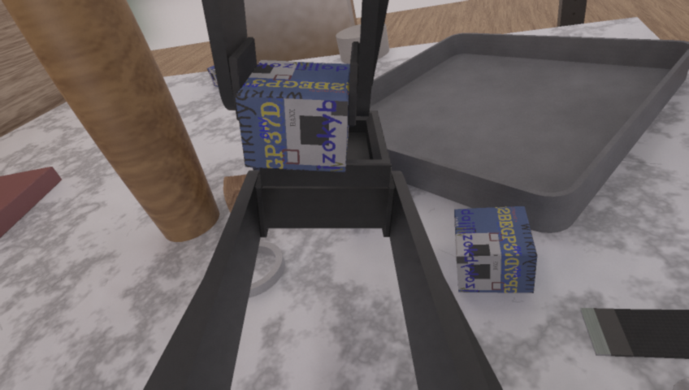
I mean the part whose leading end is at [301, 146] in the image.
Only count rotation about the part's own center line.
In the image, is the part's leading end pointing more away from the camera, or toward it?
Away
